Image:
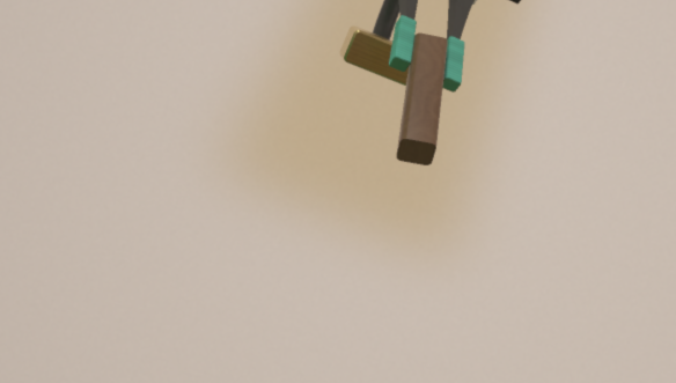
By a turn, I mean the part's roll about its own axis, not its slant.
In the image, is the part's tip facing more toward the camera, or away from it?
toward
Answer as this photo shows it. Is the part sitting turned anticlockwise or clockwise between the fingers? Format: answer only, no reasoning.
anticlockwise
